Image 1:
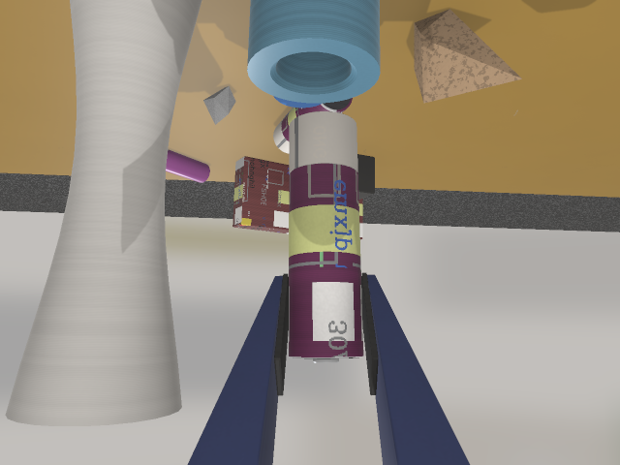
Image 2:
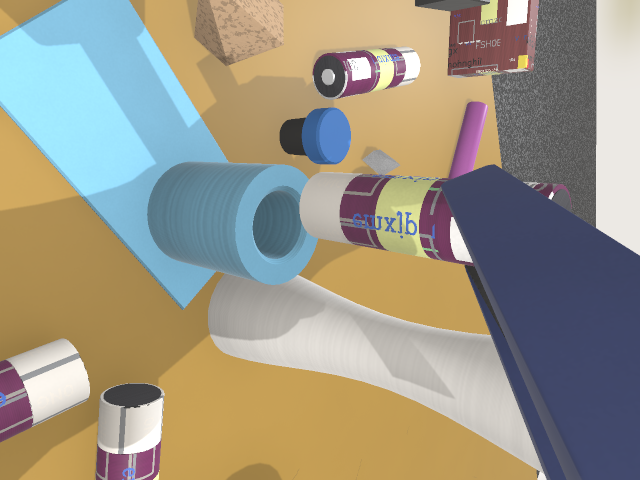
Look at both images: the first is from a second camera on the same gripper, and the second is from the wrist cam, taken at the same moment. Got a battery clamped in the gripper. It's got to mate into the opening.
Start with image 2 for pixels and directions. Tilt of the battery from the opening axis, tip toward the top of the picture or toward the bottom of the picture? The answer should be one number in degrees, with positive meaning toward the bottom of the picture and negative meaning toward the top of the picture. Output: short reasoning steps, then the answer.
Tip at (322, 205)
30 mm back along its center line: (402, 214)
If it were straight, that would be at (405, 213)
The difference has a component of 1.3 px toward the bottom of the picture
At about 3.64 px/mm, that's 1.3 / 3.64 = 0.4 mm
Its tail end leans asin(0.4 / 30) = 1° that way, so its tip points toward the top of the picture
=> -1

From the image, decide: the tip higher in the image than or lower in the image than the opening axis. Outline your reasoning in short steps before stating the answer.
Tip at (322, 205), opening at (281, 225)
Gap along the axis ≈ 12.6 mm
Pushed straight in, it lands at (293, 202)
Its miss has a component of 24.4 px toward the top of the picture
Scale that way ≈ 3.04 px/mm
Offset = 24.4 / 3.04 = 8.0 mm
=> Higher

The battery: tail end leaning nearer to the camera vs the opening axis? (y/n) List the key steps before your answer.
If it were straight, the battery would be seen about 51° from end-on
It's seen about 48° from end-on
Its tail end leans 51 - 48 = 3° nearer to the camera, so its tip points further from the camera
=> Yes

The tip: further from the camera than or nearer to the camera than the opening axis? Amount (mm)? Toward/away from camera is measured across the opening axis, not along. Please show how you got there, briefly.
Image 2: tip at (322, 205), opening at (281, 225)
Image 1: tip at (322, 125), opening at (313, 74)
Let g be the gap along the axis, d the offset away from image 2's camera, and s the offset downward in image 2
s ≈ -8.0 mm
In image 2 it looks 11.6 mm out along the axis: 0.72 g + 0.69 d + 0.02 s = 11.6
In image 1 it looks 3.2 mm across the axis (right is positive): -0.68 d - 0.74 s = 3.2
Solving: g = 12.5 mm, d = 4.0 mm
=> 4.0 mm further
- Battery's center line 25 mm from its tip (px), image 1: (323, 203)
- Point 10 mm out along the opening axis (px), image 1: (312, 106)
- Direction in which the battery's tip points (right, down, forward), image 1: [-0.01, -0.98, 0.22]
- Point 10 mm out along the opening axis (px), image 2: (304, 228)
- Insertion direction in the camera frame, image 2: [-0.77, -0.12, 0.63]
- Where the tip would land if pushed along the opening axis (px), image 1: (323, 88)
